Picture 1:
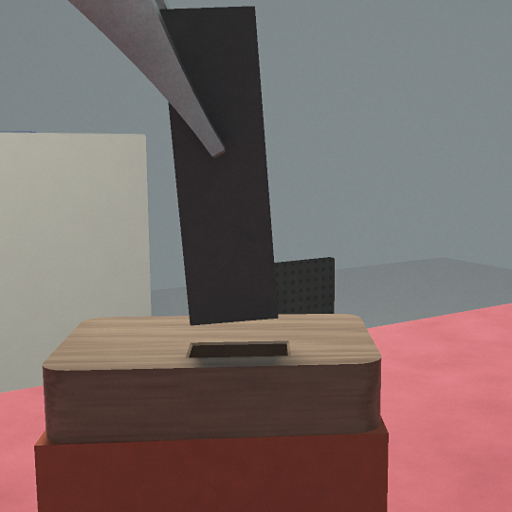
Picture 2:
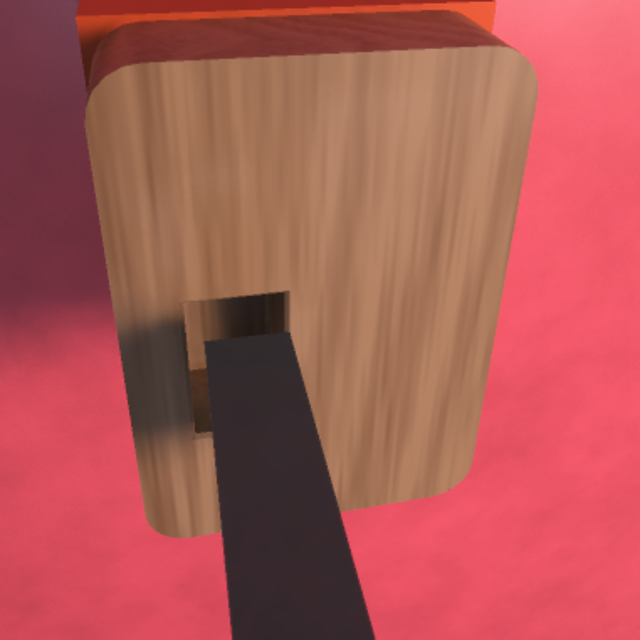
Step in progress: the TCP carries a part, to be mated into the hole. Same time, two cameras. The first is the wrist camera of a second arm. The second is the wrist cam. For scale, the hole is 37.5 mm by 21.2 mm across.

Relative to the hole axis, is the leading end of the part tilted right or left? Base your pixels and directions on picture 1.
Right

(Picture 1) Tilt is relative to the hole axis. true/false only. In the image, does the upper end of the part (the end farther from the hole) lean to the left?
true

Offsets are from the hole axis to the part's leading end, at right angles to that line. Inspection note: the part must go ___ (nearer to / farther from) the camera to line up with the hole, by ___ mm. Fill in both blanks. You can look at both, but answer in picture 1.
Nearer to, 1 mm

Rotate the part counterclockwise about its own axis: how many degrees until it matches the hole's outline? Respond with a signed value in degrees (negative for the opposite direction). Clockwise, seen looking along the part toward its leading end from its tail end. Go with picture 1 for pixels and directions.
0

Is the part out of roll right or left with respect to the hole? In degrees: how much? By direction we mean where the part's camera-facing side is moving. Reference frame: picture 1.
0°

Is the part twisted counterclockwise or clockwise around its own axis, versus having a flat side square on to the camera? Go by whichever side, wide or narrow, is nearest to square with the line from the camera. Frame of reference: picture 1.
Clockwise

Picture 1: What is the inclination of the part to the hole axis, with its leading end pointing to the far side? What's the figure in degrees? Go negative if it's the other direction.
1

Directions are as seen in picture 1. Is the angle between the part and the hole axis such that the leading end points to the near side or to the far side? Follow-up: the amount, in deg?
Far side, 1°
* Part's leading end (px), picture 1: (235, 316)
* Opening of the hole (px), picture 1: (239, 349)
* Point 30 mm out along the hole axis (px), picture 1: (238, 273)
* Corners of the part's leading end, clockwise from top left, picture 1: (193, 315), (277, 308), (278, 318), (190, 325)
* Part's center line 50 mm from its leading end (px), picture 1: (223, 188)
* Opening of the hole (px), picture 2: (238, 368)
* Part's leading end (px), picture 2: (251, 402)
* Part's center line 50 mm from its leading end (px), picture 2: (288, 622)
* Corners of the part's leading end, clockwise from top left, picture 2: (204, 341), (289, 331), (292, 457), (215, 468)
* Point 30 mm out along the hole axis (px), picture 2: (258, 473)
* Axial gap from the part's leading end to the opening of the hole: 13 mm
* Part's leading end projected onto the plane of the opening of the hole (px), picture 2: (243, 362)
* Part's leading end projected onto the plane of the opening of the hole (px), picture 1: (235, 348)
